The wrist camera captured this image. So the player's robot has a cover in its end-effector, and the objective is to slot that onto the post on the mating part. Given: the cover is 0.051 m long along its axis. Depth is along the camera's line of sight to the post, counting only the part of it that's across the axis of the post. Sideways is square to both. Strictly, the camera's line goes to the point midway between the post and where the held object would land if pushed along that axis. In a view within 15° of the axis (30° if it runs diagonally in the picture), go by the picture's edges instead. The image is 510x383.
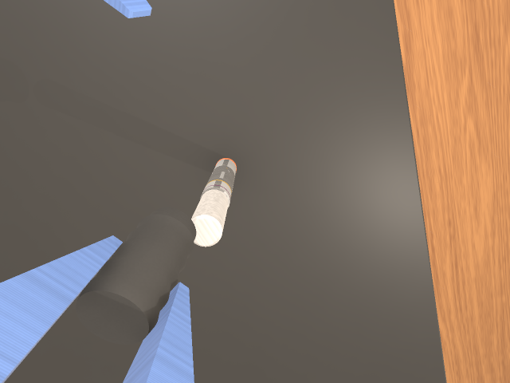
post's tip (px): [204, 232]
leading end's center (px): [172, 228]
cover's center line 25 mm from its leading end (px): [148, 264]
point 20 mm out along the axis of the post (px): [197, 252]
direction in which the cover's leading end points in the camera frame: [0.13, -0.45, 0.89]
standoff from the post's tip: 4 mm
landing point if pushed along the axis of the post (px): [174, 225]
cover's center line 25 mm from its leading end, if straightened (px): [156, 255]
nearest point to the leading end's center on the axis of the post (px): [203, 236]

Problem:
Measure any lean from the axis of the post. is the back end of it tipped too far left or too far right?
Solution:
left

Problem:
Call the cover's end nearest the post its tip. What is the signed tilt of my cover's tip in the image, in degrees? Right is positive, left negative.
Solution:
3°

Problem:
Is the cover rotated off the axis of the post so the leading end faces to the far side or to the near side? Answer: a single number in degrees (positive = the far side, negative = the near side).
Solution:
-13

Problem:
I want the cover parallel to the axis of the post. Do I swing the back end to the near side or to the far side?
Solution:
near side
